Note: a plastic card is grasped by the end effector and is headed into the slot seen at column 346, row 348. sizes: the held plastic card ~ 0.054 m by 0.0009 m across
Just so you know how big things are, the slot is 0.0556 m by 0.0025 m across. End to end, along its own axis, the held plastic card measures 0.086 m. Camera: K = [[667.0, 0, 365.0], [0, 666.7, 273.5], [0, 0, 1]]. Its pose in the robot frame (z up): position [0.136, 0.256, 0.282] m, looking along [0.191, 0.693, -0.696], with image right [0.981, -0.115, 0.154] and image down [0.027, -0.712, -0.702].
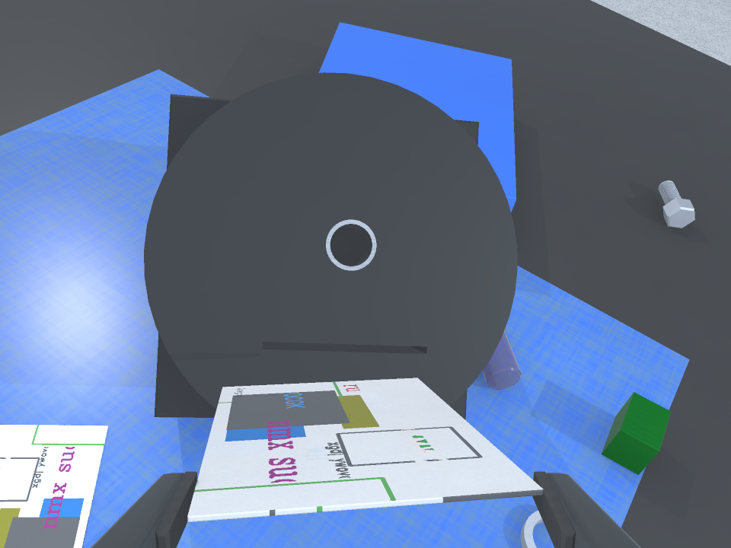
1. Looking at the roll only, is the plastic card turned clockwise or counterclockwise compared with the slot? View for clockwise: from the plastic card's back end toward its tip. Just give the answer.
counterclockwise
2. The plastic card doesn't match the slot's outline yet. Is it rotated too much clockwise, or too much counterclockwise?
It's rotated too much counterclockwise.
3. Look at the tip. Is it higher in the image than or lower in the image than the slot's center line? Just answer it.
lower
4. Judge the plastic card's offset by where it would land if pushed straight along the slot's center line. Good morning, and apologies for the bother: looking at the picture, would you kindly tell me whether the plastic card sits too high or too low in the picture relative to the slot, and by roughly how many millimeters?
Too low, by 5.8 mm
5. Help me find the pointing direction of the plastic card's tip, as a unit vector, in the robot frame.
[0.04, 0.74, -0.68]
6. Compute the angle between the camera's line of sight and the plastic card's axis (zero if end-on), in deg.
13°
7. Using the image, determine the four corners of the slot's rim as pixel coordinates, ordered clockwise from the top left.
[262, 341], [427, 346], [426, 354], [262, 349]
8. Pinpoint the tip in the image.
[322, 383]
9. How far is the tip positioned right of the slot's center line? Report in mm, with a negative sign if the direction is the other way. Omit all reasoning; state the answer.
-12.1
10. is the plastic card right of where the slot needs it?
no
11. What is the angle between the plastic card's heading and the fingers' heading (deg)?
14°
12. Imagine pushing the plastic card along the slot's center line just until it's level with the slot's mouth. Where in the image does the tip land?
[310, 366]
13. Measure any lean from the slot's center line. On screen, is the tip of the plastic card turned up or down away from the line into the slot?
up
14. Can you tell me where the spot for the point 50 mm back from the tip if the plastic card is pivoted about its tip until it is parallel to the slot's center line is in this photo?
[348, 422]
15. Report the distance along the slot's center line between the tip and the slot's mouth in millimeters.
Hard to tell when looking along the axis: probably 24 to 48 mm. A side view would help.
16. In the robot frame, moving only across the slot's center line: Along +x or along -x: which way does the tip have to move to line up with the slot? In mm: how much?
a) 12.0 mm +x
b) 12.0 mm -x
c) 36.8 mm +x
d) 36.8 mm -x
a
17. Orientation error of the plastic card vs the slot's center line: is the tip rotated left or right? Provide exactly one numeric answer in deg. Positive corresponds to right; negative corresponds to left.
1
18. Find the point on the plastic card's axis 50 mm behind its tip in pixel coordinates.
[344, 436]
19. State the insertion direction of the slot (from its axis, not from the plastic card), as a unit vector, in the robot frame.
[0.02, 0.70, -0.71]
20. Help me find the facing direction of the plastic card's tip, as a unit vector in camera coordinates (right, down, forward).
[-0.15, -0.05, 0.99]
